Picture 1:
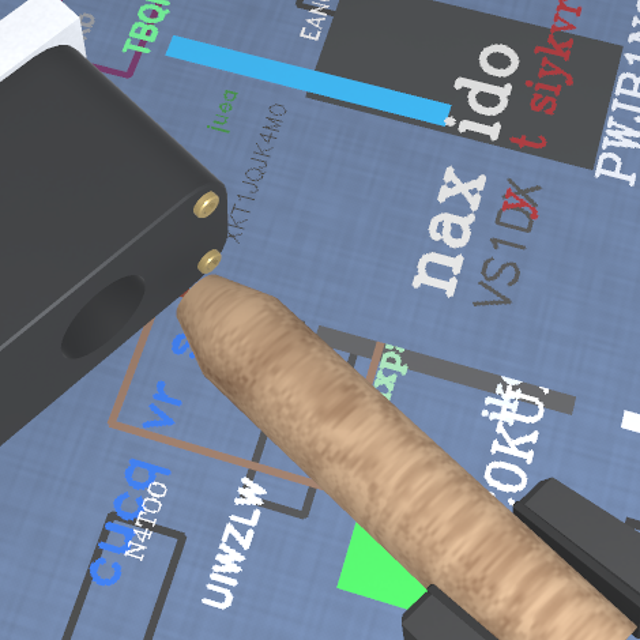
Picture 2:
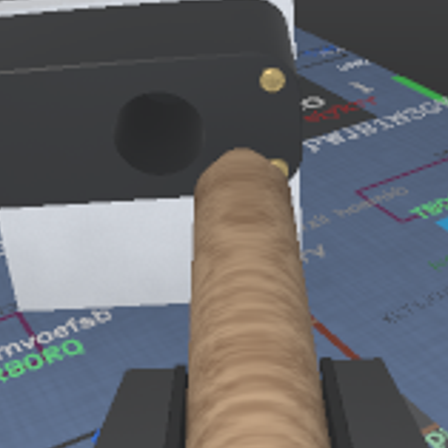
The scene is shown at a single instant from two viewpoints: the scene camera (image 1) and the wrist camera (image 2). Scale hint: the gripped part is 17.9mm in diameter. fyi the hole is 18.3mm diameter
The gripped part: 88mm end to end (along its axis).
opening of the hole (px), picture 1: [103, 317]
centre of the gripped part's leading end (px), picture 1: [197, 296]
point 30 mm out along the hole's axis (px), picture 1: [228, 442]
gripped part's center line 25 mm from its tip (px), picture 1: [301, 393]
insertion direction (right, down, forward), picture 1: [-0.68, -0.65, 0.33]
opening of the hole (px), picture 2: [158, 134]
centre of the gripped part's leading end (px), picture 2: [241, 171]
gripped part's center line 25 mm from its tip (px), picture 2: [245, 238]
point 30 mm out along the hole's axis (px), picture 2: [147, 211]
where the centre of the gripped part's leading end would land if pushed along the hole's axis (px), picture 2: [240, 158]
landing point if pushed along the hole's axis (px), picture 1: [176, 276]
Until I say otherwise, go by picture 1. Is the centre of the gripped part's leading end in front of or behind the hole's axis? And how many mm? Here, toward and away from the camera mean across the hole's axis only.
10.6 mm behind
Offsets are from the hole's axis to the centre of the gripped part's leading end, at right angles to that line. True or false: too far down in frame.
False
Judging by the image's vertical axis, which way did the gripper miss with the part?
Up
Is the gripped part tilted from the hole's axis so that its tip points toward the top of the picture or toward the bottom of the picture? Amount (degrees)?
0.6° down
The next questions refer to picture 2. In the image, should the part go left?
Yes
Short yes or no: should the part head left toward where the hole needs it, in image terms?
Yes
